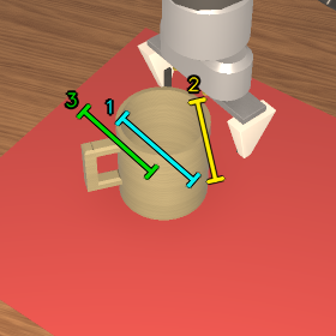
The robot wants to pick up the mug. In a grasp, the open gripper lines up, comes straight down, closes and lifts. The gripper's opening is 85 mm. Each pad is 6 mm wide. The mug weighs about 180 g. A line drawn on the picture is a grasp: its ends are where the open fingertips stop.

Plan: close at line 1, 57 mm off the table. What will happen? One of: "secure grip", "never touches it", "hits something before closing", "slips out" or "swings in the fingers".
secure grip
